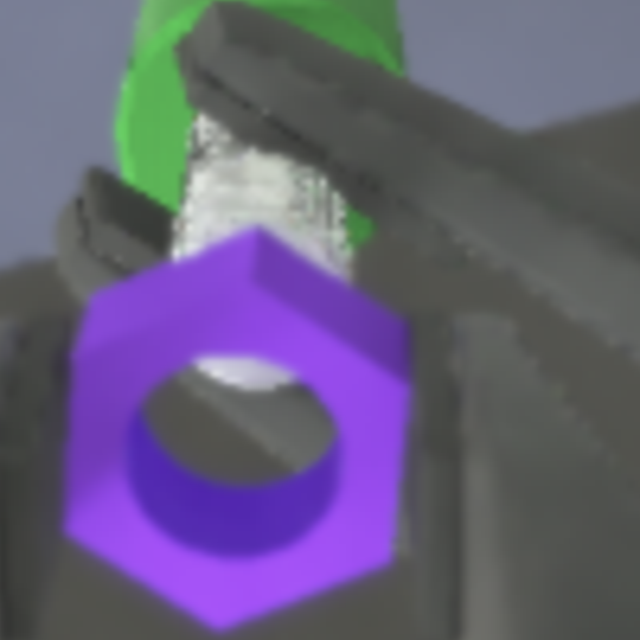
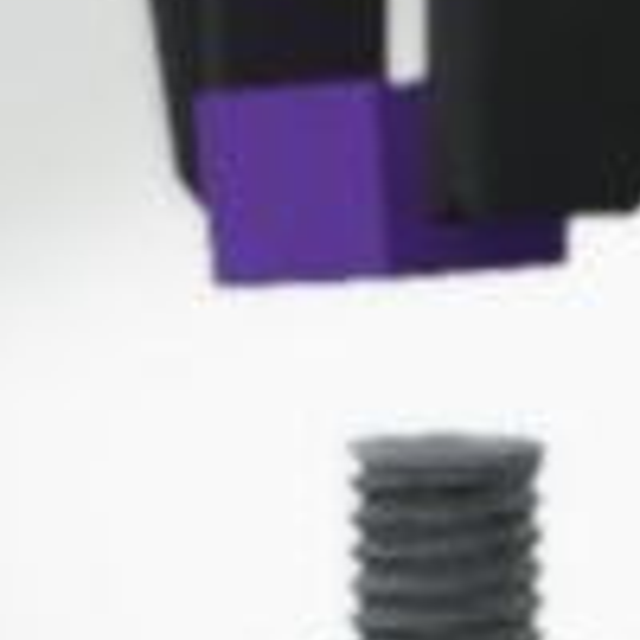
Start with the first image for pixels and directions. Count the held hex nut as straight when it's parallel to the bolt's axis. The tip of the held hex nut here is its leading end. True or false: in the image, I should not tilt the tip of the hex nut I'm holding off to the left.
False

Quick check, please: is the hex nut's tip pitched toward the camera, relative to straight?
Yes

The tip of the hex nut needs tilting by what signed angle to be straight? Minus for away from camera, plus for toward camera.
-3.0°

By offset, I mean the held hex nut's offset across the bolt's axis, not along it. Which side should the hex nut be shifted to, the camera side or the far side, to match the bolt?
The camera side, 1.8 mm.

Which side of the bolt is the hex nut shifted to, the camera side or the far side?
The far side, 1.8 mm.

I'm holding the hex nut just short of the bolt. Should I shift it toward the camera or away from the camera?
I should shift it toward the camera.
